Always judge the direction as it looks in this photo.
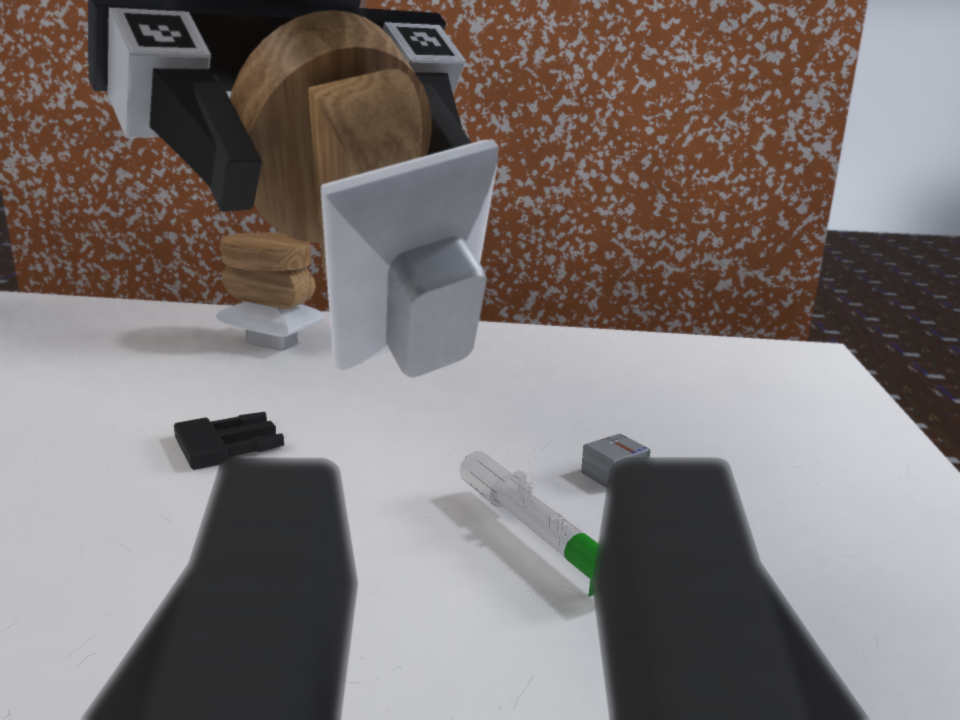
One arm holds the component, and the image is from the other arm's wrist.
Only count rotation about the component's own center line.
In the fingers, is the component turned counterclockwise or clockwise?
counterclockwise
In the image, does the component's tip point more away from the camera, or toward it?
toward
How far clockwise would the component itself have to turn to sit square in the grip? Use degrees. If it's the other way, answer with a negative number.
15
